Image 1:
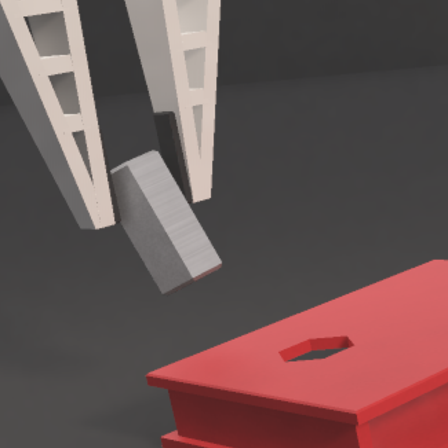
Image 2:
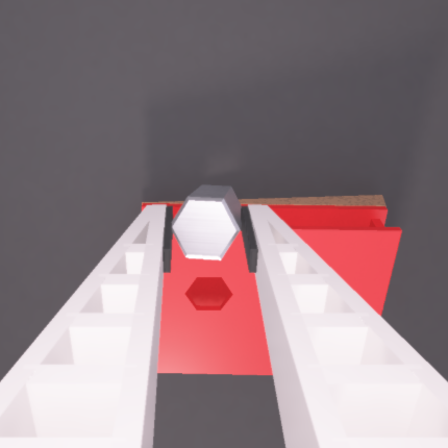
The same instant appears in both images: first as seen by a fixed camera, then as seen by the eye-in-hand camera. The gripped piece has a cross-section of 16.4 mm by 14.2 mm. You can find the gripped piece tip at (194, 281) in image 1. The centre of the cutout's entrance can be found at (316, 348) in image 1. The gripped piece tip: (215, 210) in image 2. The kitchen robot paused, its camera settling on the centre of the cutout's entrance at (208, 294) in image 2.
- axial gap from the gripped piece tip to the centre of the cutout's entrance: 11.2 mm

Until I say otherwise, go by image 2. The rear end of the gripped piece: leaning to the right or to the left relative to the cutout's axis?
left
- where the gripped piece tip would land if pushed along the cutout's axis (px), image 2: (214, 192)
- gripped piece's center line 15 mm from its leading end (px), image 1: (159, 221)
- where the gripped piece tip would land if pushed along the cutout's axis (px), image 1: (204, 330)

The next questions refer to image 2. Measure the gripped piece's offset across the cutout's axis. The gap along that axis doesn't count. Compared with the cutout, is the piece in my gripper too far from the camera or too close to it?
It's too close to the camera.

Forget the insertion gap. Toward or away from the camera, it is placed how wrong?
Too much toward the camera

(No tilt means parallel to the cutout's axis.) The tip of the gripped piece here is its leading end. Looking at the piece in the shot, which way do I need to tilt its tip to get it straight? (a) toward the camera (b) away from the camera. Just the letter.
a

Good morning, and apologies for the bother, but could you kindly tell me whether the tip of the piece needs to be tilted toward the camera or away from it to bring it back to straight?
Toward
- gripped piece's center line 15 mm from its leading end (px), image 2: (210, 218)
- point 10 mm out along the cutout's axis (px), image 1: (306, 302)
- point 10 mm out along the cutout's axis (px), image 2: (209, 313)

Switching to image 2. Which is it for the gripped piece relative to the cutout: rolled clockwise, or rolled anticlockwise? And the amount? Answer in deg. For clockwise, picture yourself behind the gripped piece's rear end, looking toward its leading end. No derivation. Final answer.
0.0 degrees

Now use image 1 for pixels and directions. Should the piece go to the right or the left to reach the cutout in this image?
The right

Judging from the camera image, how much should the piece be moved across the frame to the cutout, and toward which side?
21.7 mm toward the right
